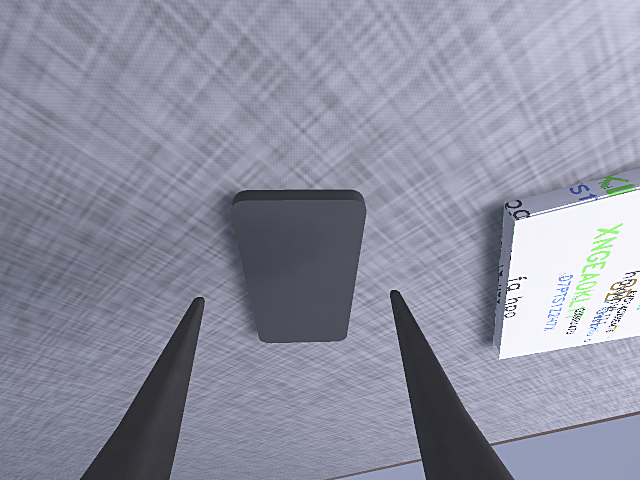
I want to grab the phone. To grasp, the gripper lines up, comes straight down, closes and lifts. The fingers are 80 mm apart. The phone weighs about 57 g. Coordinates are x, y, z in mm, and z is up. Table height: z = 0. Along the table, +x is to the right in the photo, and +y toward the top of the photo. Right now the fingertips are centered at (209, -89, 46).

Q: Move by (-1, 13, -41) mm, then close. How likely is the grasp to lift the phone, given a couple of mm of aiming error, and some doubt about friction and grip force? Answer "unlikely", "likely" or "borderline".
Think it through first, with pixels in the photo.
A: Open fingertips: (213, 213) and (376, 208)
Their height above the table: 5 mm
Way in: clear.
The fingers overlap it by 3 mm from their tips.
Width at the pads: 64 mm
Once gripped, the pads press on it head-on.
Weight: about 57 g
Center of mass: (301, 283), 59 mm horizontally from the middle of where it's gripped
The pads can hold that.
Answer: likely
